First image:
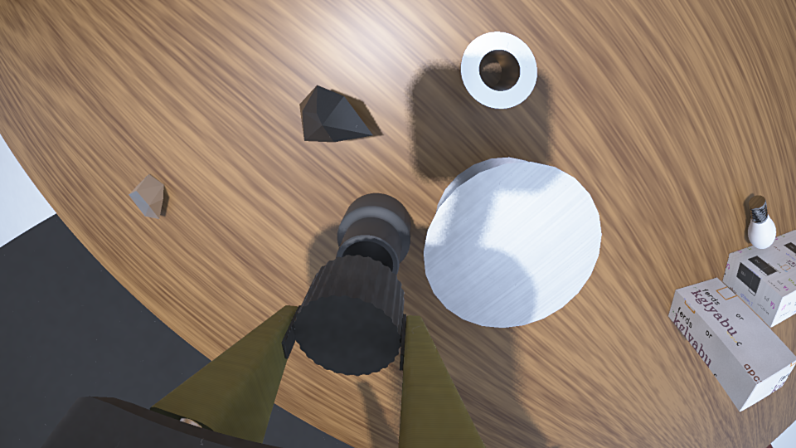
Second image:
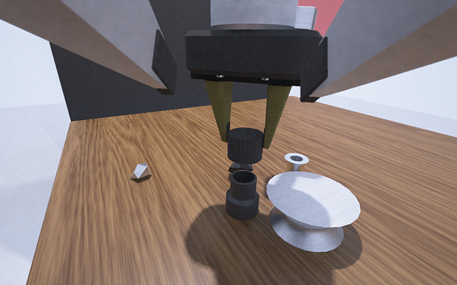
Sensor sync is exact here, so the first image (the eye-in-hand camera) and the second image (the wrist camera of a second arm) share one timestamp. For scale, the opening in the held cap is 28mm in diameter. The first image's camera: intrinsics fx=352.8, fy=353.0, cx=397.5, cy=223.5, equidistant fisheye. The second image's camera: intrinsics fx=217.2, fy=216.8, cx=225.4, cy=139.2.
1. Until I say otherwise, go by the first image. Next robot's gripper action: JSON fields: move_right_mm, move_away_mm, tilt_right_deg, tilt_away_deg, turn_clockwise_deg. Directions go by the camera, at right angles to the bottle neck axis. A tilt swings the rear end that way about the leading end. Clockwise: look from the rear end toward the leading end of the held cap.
{"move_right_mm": 0.4, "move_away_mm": 0.3, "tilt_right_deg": 0, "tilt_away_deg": 0, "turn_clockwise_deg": 0}
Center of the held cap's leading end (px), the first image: [357, 295]
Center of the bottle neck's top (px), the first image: [366, 264]
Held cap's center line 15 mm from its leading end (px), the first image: [350, 322]
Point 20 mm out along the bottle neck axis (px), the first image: [359, 292]
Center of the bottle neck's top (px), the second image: [243, 176]
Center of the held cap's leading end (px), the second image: [244, 156]
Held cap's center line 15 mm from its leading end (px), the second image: [245, 141]
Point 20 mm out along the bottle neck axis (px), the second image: [244, 158]
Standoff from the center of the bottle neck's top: 22.4 mm
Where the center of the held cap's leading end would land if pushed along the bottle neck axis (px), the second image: [243, 176]
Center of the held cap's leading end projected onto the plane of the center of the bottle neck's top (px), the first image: [366, 263]
